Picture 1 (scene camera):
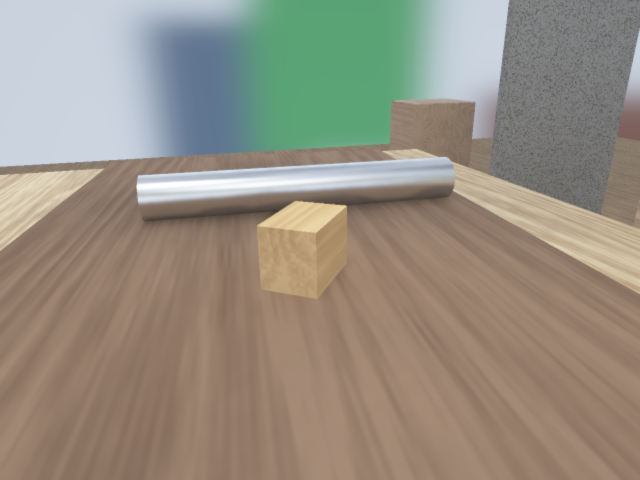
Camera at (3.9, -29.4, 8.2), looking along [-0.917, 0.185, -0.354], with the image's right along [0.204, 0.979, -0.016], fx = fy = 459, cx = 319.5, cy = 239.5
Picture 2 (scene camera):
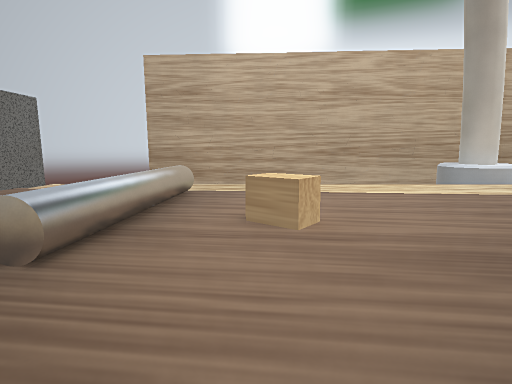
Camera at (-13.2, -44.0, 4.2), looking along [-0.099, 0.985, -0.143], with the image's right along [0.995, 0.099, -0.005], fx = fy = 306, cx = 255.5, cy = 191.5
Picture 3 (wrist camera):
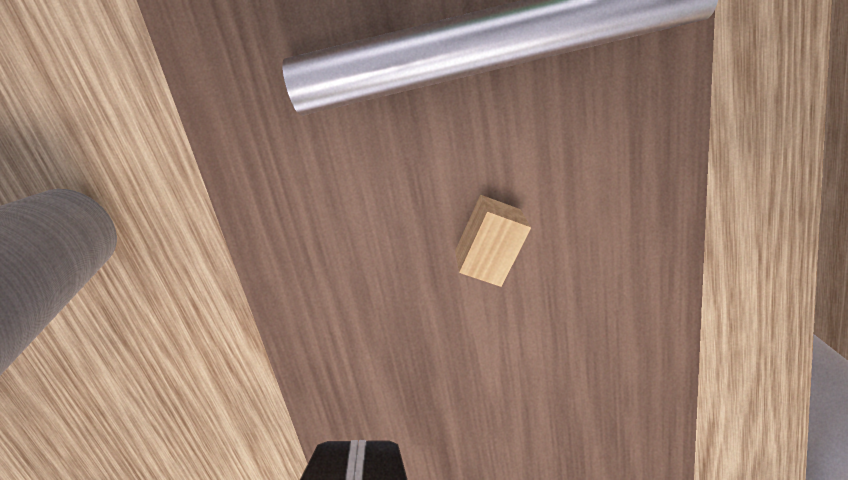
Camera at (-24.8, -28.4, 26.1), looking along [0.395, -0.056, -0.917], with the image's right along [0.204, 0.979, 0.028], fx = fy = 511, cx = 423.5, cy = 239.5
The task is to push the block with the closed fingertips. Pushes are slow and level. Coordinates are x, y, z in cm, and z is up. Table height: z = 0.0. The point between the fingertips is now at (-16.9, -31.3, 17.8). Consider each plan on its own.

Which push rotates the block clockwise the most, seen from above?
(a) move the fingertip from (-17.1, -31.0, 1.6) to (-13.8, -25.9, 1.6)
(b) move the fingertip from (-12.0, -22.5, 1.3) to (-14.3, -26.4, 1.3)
(a)
